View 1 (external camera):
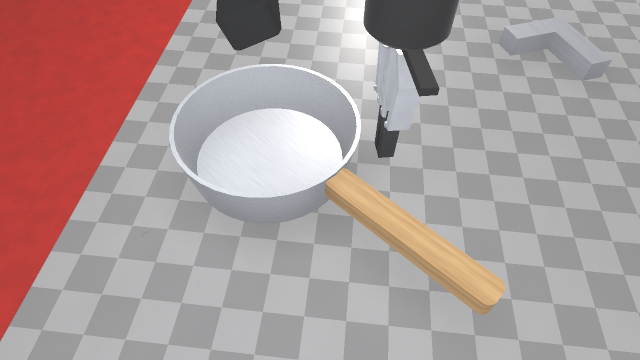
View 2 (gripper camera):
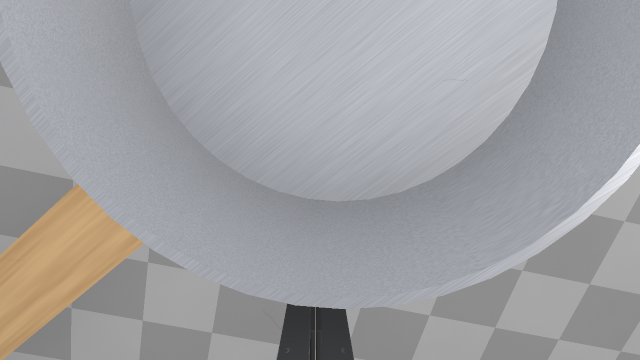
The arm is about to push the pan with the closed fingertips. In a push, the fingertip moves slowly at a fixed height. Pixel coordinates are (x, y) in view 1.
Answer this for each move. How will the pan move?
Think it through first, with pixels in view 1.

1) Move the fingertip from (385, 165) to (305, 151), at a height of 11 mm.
Center of mass: (276, 153)
Looking along the push, its line passes 13 mm right of the center of mass.
Pushing on the right turns it counterclockwise.
Answer: It slides, and turns counterclockwise by about 15° (seen from above).
